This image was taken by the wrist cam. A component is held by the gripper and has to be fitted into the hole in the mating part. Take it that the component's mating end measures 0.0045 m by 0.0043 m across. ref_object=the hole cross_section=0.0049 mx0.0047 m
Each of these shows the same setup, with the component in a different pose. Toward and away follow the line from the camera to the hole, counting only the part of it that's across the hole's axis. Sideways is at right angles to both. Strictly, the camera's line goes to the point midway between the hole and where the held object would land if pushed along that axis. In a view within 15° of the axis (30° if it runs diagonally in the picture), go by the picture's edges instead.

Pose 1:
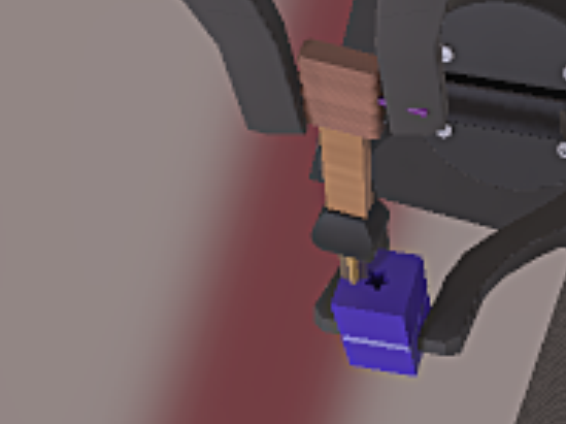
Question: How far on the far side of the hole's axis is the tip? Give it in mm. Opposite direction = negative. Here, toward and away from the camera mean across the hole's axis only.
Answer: +1.9

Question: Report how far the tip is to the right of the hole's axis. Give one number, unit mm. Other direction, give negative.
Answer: -3.6

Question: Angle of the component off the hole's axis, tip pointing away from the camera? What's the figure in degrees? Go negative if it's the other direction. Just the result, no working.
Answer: +3

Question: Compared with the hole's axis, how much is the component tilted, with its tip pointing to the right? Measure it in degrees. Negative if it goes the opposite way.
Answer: -6

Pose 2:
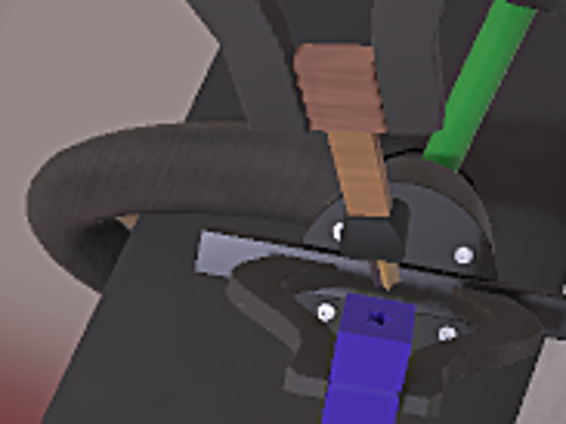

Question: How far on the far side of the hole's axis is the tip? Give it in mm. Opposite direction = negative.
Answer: -2.4

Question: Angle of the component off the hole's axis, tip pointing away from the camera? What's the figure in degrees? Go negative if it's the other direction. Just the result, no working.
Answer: +28

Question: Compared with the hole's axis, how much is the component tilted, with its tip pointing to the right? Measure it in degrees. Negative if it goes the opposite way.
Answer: +13

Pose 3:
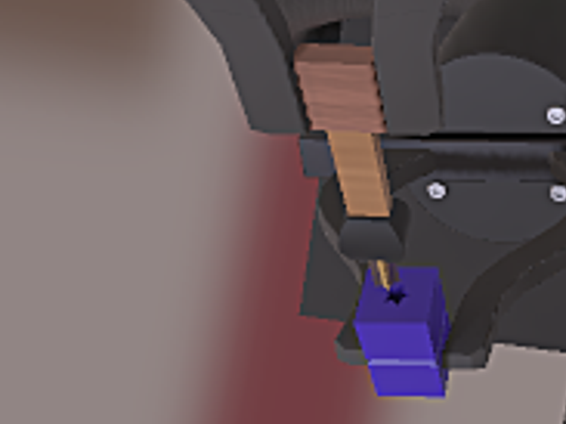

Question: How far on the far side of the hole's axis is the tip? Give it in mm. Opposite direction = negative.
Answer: +0.5

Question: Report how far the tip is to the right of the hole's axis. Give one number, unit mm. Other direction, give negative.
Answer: -1.0

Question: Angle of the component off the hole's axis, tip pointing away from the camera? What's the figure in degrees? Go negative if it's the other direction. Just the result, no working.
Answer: +9

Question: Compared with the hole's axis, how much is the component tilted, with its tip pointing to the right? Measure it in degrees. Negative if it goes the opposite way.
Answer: -1

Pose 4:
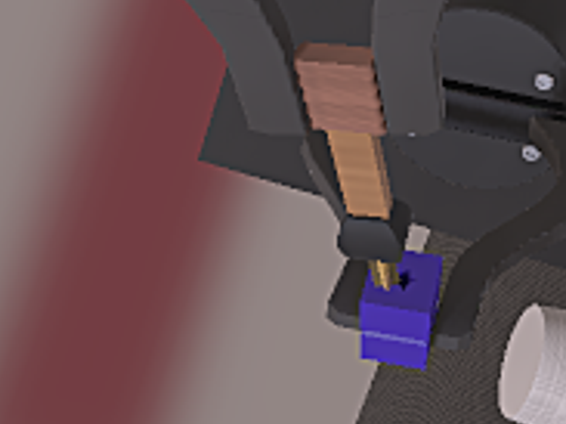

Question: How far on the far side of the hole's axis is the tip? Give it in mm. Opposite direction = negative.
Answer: -5.6

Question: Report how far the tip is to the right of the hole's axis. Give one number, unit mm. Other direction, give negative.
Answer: -2.8

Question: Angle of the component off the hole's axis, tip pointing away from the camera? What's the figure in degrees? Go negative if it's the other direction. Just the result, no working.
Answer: -1

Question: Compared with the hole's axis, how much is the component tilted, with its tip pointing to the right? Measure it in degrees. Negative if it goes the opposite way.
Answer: +8

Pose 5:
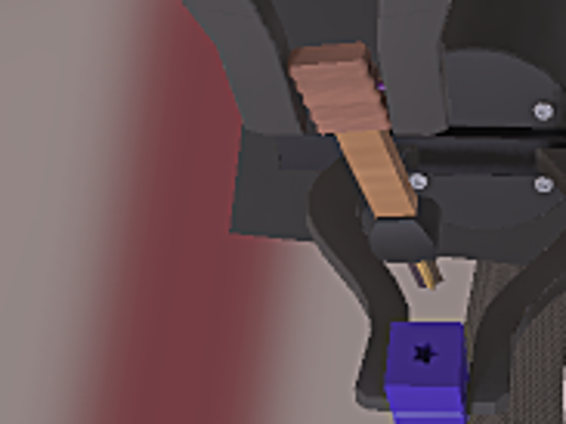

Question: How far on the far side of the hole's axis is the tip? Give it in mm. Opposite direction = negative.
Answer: +7.8

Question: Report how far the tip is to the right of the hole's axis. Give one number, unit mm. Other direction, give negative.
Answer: +3.3

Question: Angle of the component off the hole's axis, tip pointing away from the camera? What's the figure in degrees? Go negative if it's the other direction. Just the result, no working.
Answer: -3

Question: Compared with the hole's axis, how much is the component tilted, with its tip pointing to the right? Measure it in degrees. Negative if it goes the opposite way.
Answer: +9

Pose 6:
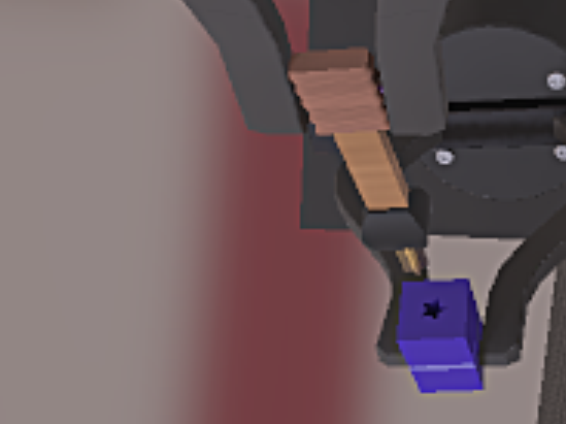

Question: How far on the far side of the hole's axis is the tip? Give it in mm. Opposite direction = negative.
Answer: 0.0

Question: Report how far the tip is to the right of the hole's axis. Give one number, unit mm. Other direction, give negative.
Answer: 0.0

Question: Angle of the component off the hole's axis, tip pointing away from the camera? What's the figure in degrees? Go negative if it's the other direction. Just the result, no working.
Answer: +3

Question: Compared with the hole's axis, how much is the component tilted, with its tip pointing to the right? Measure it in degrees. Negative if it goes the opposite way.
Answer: +1

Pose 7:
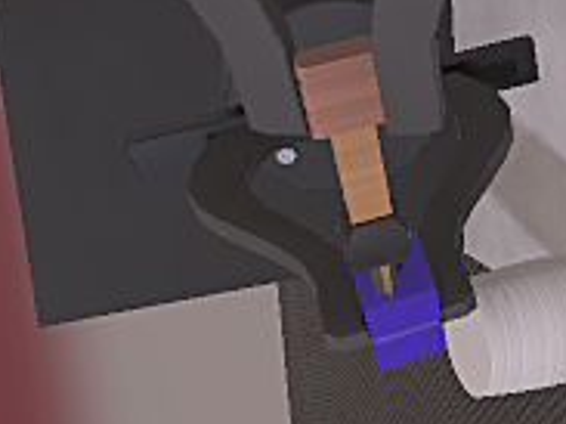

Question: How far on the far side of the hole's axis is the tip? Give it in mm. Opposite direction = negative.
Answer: -3.5

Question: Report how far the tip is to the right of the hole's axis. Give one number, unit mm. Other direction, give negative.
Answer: -1.4

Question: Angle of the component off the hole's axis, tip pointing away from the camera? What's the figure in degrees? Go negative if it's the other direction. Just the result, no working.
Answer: -2

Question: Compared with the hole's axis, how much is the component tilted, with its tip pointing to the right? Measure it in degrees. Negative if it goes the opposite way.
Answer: 0

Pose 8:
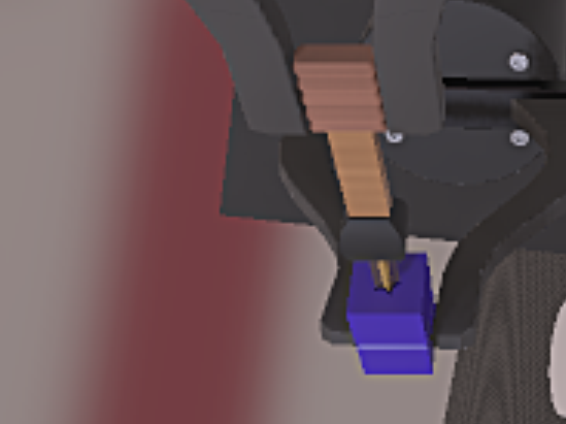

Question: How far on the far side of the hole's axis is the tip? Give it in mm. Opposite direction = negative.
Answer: 0.0

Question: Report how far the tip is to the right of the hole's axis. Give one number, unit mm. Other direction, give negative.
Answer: 0.0

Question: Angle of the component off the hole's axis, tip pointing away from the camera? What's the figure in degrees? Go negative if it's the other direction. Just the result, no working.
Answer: 0

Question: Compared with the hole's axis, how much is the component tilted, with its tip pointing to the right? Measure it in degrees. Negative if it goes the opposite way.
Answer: 0
